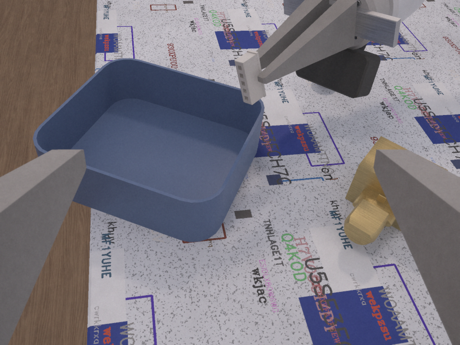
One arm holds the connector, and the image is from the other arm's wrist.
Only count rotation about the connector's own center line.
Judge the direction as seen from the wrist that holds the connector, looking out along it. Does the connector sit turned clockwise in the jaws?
yes
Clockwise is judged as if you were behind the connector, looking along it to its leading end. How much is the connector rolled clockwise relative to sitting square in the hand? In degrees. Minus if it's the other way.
7.0
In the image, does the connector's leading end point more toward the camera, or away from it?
toward
